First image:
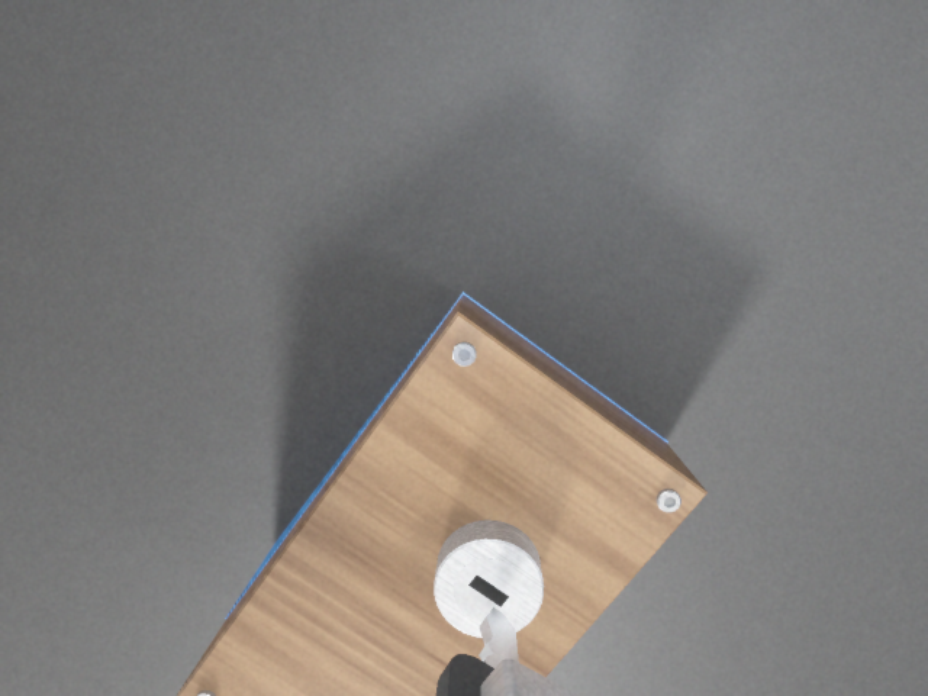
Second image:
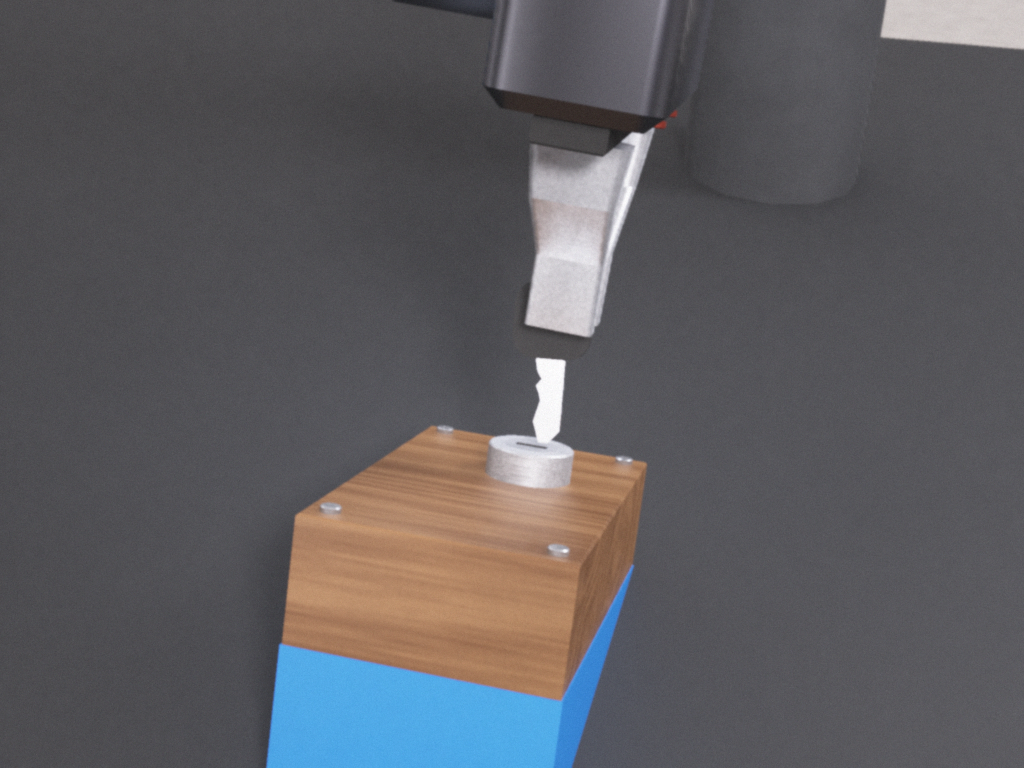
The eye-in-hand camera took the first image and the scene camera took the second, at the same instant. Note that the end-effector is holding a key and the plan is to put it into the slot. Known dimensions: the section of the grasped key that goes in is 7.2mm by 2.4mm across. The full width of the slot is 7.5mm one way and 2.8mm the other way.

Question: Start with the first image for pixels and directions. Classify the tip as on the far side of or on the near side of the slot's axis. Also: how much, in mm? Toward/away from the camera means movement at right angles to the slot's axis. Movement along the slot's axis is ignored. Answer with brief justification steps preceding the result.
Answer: The first image: tip at (494, 615), slot at (488, 590)
The second image: tip at (543, 441), slot at (531, 445)
Let g be the gap along the axis, d the offset away from the first image's camera, and s the offset to the right in the first image
s ≈ 1.0 mm
In the first image it looks 4.2 mm out along the axis: 0.55 g + 0.84 d - 0.01 s = 4.2
In the second image it looks 1.2 mm out along the axis: 0.98 g - 0.19 d + 0.1 s = 1.2
Solving: g = 1.9 mm, d = 3.8 mm
=> far side, 3.8 mm
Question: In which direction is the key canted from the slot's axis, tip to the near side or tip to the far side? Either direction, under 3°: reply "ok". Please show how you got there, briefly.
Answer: Tip at (494, 615)
10 mm back along its center line: (495, 646)
If it were straight, that would be at (495, 653)
The difference has a component of 6.3 px to the near side
At about 5.3 px/mm, that's 6.3 / 5.3 = 1.2 mm
Its rear end leans asin(1.2 / 10) = 7° that way, so its tip points to the far side
=> far side
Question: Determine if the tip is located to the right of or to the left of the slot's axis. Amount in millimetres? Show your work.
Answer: Tip at (494, 615), slot at (488, 590)
Gap along the axis ≈ 1.9 mm
Pushed straight in, it lands at (494, 609)
Its miss has a component of 5.4 px right
Scale that way ≈ 5.4 px/mm
Offset = 5.4 / 5.4 = 1.0 mm
=> right, 1.0 mm
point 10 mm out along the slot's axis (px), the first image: (489, 625)
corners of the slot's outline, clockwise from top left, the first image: (476, 574), (509, 596), (500, 607), (468, 585)
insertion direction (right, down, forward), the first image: [0.02, -0.20, 0.98]
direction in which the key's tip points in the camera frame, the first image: [0.02, -0.08, 1.00]
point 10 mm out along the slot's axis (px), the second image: (537, 404)
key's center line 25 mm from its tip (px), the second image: (552, 336)
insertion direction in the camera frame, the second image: [-0.13, 0.98, 0.17]
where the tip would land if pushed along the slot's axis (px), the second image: (542, 449)
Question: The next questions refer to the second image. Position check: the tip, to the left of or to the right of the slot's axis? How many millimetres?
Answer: right, 2.6 mm
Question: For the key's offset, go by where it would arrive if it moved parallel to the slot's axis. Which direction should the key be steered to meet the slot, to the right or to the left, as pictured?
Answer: It should be steered to the left.
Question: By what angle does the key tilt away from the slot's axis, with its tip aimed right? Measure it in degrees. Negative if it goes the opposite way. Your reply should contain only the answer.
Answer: +3
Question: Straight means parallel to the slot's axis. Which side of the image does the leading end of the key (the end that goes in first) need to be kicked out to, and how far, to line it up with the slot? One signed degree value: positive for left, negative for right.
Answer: 3°
